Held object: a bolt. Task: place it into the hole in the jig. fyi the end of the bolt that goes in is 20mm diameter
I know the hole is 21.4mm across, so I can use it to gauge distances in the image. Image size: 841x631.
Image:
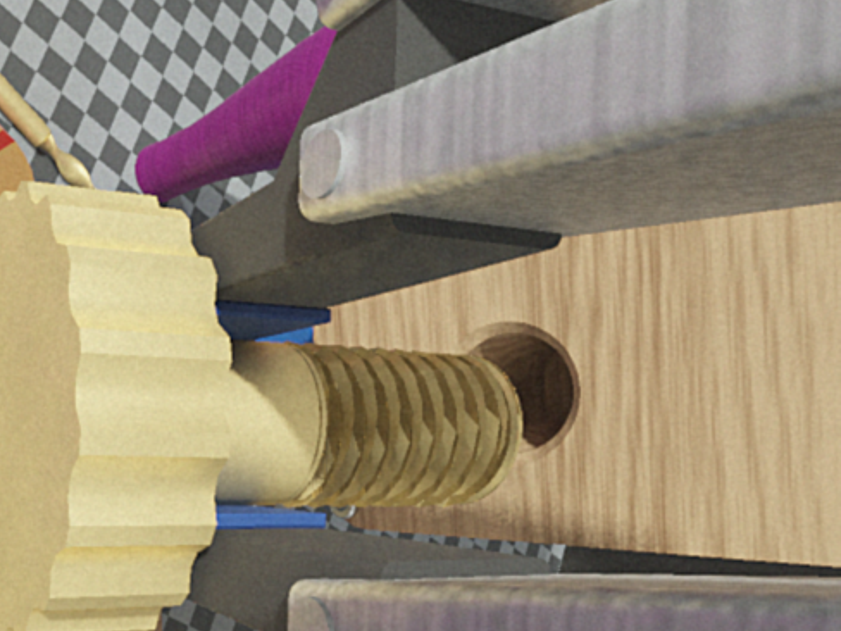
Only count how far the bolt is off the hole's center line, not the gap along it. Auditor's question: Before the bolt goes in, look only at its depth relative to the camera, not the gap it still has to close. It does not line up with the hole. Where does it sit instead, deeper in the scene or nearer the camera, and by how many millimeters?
Nearer the camera, 19.7 mm
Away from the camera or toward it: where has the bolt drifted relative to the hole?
Toward it
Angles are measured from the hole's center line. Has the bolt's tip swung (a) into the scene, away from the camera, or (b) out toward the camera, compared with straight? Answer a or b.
b
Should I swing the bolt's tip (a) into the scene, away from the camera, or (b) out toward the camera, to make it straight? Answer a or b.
a
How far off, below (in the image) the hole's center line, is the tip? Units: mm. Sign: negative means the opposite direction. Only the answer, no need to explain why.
4.4
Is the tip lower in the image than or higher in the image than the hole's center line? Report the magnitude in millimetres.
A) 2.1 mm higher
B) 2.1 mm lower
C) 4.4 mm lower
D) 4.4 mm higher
C
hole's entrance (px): (503, 394)
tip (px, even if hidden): (461, 430)
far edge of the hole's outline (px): (446, 403)
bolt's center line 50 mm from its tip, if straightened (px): (165, 478)
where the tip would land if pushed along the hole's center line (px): (631, 402)
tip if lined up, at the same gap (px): (333, 417)
